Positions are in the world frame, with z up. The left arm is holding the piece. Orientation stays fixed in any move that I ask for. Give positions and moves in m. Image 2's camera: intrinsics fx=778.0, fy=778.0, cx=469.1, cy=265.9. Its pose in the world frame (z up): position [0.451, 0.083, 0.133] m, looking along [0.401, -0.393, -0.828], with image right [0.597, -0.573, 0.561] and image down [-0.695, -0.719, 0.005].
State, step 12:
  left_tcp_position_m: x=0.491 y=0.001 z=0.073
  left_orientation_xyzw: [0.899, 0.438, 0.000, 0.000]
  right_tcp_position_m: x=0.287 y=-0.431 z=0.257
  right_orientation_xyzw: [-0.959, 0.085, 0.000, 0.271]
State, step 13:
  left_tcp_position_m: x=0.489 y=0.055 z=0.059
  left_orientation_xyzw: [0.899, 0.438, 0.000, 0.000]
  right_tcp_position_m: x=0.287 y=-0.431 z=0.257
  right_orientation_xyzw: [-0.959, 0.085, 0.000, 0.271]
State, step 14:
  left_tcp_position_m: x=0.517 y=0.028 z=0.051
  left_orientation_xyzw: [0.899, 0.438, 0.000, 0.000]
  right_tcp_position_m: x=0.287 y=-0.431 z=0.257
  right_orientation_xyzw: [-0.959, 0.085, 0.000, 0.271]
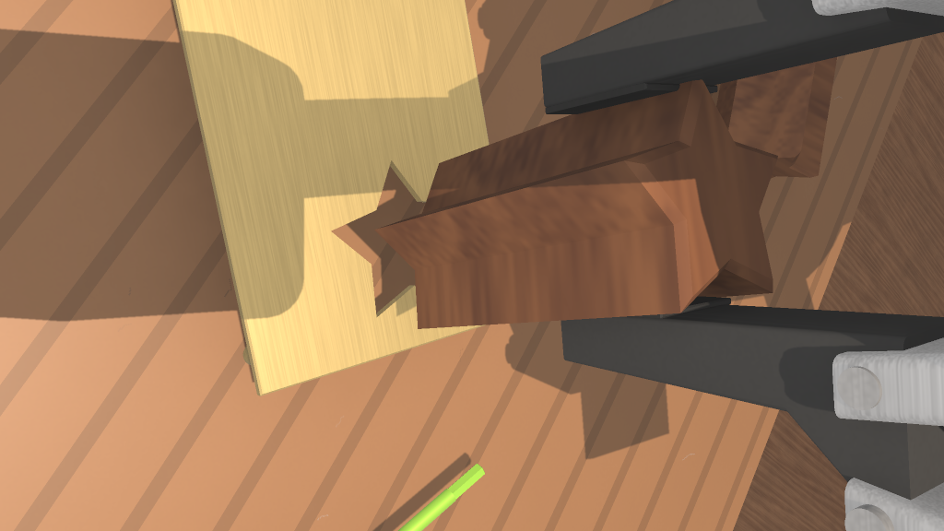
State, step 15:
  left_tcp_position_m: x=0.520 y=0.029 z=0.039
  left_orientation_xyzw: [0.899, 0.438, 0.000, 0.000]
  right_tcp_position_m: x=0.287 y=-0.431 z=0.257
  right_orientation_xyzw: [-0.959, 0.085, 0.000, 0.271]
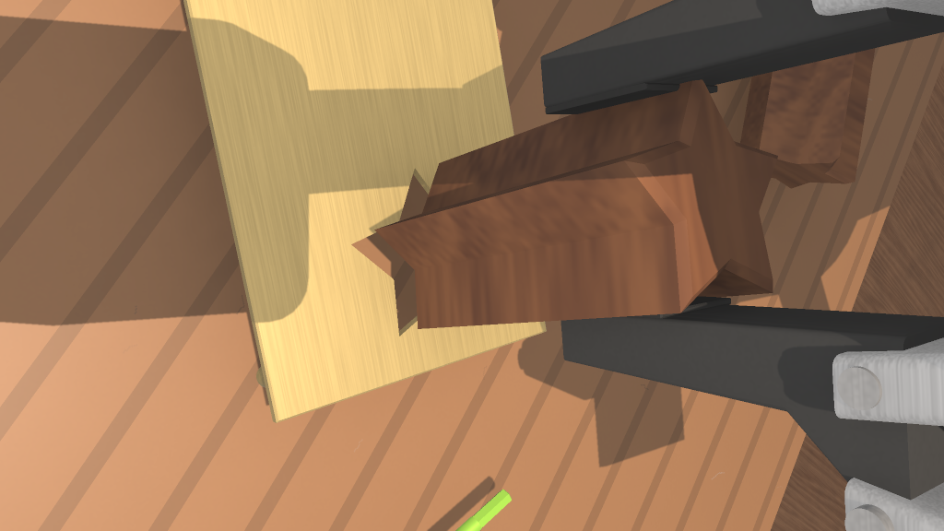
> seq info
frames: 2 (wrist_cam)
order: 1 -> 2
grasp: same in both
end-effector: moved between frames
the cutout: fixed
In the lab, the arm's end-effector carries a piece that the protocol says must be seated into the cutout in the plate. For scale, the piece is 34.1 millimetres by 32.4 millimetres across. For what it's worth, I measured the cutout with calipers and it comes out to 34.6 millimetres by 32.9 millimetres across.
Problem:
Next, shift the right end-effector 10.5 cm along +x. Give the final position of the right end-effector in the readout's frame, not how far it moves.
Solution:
x=0.392 y=-0.431 z=0.257
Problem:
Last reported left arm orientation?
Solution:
[0.899, 0.438, 0.000, 0.000]
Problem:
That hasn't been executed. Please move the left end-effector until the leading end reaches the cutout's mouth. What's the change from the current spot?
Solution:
x=-0.001 y=0.000 z=-0.005
